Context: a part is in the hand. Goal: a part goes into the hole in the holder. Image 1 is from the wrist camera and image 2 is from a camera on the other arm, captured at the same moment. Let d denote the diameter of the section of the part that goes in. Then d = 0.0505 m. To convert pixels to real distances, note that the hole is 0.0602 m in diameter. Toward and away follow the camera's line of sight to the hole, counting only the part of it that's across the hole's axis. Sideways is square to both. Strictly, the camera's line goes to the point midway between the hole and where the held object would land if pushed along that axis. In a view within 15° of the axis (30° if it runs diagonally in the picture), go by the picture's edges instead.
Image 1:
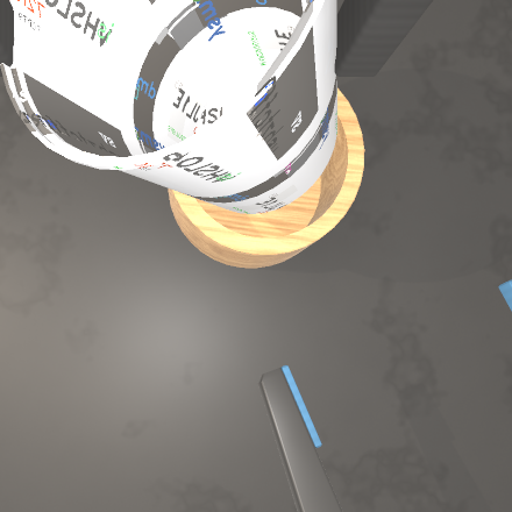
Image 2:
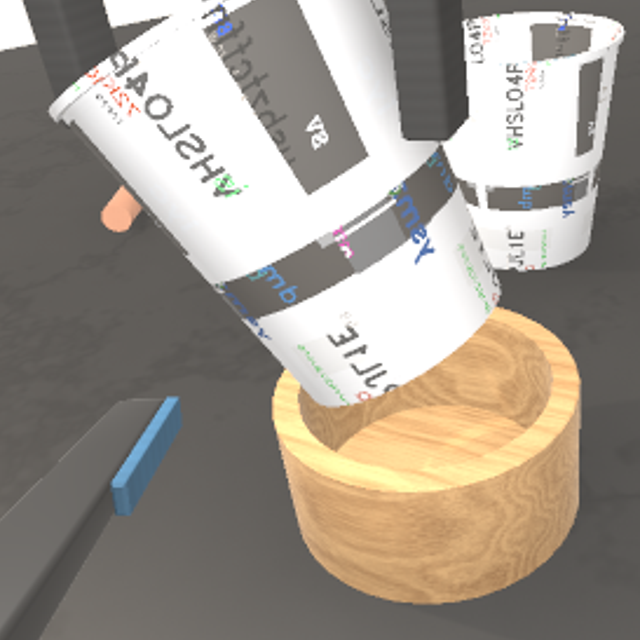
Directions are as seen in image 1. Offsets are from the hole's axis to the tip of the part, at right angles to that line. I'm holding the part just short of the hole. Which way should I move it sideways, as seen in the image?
Right.
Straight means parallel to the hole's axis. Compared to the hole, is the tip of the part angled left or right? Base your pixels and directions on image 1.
Right.
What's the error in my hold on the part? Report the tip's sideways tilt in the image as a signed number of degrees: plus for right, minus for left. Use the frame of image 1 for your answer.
24°
